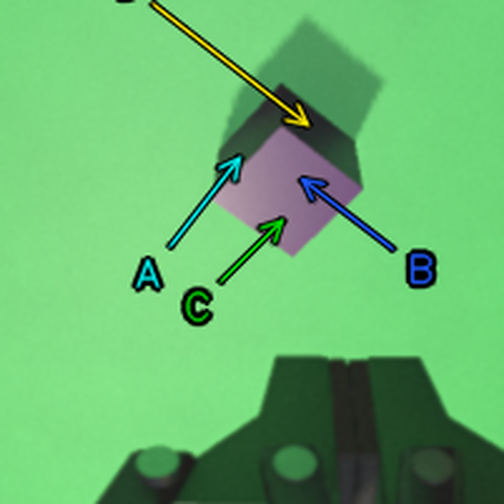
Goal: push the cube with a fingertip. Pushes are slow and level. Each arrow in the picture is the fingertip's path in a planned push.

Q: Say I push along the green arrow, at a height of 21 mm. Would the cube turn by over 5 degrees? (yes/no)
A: yes
